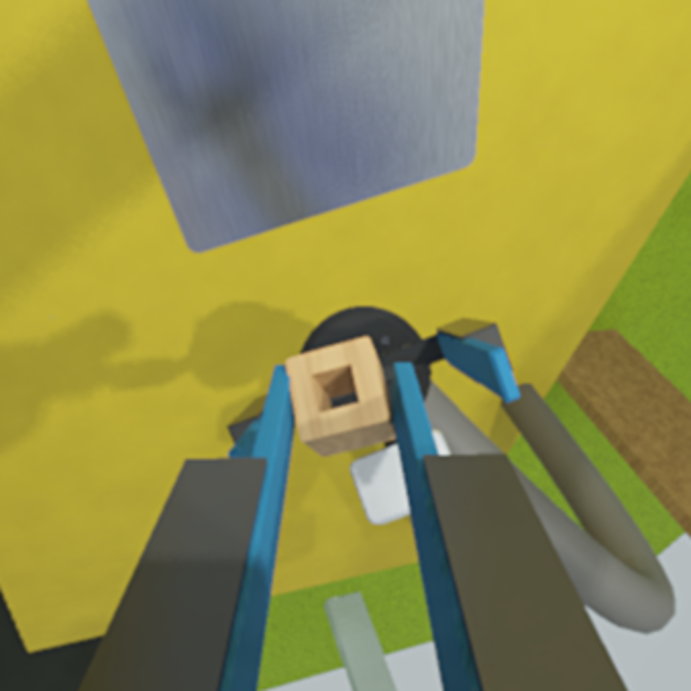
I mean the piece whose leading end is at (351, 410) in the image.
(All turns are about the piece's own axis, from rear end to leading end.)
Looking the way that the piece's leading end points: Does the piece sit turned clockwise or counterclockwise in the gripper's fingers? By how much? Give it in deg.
counterclockwise, 10.9°
